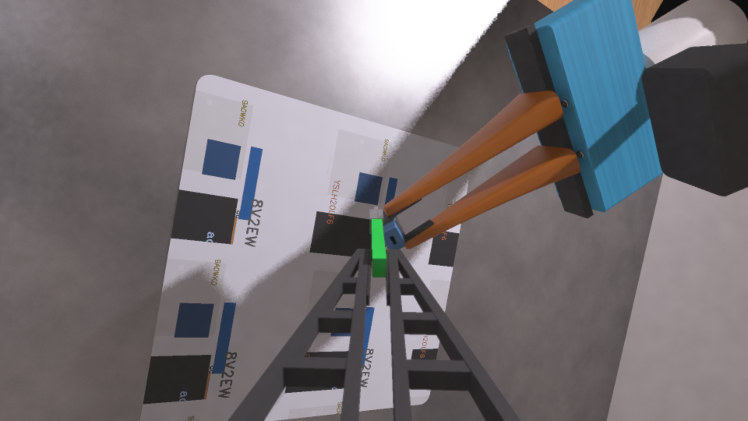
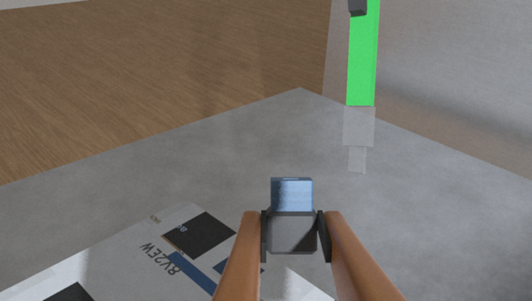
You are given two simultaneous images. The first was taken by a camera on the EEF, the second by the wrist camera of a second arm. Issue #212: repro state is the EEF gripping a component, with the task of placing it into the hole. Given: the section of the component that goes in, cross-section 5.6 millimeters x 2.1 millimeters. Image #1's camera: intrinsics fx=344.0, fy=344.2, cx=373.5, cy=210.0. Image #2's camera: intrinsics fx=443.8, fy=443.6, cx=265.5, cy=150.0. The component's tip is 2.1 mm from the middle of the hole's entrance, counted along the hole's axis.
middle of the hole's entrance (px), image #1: (393, 240)
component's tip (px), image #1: (375, 211)
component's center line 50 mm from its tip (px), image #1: (378, 251)
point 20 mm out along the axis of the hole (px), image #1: (397, 257)
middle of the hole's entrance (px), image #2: (291, 178)
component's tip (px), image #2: (356, 172)
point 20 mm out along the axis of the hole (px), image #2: (291, 118)
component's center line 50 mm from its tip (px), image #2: (364, 20)
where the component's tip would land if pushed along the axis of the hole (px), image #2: (356, 178)
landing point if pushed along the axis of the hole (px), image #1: (375, 210)
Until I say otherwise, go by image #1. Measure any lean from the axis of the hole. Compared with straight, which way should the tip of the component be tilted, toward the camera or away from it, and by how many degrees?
Toward the camera, 2°
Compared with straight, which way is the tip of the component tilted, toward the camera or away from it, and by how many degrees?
Away from the camera, 2°
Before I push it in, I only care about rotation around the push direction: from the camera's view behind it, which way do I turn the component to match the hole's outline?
Counterclockwise
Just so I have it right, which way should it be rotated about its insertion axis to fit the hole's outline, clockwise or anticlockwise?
Anticlockwise
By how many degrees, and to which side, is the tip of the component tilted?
2° to the right
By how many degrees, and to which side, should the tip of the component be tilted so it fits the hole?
2° to the left
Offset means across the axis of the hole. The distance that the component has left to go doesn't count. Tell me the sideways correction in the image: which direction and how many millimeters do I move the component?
Right, 6 mm
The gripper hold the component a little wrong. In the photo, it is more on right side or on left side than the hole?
Left side
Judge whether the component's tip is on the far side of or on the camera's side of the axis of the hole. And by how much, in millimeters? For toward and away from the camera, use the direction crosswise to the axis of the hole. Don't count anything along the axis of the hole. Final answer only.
camera's side, 21 mm
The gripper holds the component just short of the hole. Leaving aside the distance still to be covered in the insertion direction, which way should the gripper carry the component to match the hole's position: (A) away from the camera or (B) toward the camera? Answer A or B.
A
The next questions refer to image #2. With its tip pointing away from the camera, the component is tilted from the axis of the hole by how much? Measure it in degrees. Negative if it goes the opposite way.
-1
